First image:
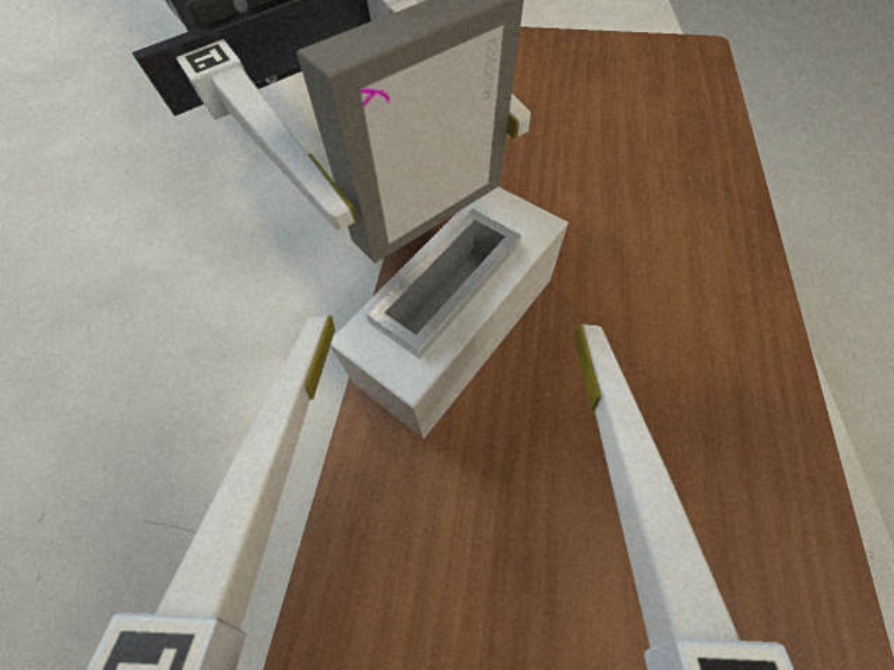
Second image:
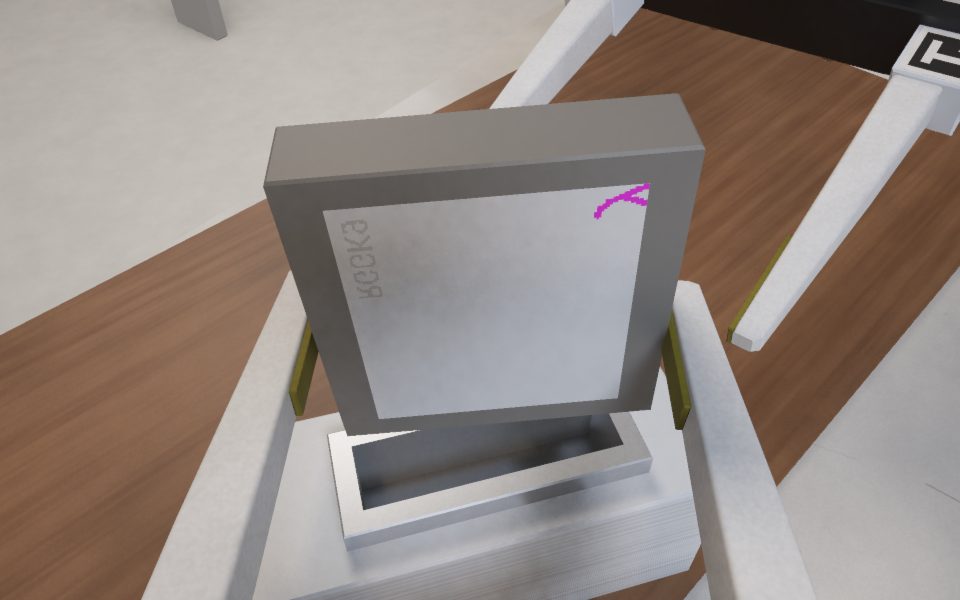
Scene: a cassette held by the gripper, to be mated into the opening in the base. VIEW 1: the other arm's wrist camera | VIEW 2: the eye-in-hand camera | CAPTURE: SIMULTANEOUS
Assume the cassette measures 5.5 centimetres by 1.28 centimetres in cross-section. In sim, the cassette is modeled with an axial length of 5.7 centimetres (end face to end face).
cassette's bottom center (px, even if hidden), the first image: (429, 213)
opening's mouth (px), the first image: (447, 272)
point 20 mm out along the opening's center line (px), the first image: (445, 239)
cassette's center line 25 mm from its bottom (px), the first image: (425, 148)
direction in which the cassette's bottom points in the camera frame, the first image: [0.01, 0.50, 0.87]
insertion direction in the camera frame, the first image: [0.04, 0.47, 0.88]
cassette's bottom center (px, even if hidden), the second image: (496, 395)
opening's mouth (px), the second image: (487, 445)
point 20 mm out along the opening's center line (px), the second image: (487, 391)
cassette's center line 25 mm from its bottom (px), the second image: (491, 305)
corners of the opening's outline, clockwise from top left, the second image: (351, 446), (596, 388), (624, 444), (363, 510)
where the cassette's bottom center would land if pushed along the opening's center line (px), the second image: (494, 473)
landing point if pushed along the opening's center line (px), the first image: (434, 263)
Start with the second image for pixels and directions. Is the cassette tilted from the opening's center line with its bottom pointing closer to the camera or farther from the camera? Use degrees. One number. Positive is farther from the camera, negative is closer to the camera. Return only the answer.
1
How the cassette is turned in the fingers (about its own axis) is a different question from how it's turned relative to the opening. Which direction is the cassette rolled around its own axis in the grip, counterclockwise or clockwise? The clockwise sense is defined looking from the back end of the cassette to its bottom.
counterclockwise
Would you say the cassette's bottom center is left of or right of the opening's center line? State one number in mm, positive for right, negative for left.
1.7
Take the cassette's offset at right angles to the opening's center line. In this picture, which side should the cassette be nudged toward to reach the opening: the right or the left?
It should be nudged toward the left.
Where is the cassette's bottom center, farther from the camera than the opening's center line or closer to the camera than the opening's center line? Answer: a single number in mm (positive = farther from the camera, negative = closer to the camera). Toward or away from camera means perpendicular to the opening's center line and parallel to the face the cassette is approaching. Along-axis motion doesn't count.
-6.9
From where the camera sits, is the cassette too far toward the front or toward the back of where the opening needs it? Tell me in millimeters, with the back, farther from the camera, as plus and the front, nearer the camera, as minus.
-6.9 mm
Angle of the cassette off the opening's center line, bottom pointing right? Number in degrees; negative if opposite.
3
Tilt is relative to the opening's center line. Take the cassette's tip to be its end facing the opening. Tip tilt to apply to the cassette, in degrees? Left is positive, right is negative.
+3°
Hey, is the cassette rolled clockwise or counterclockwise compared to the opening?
clockwise
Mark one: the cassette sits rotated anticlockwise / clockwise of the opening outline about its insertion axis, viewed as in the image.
clockwise
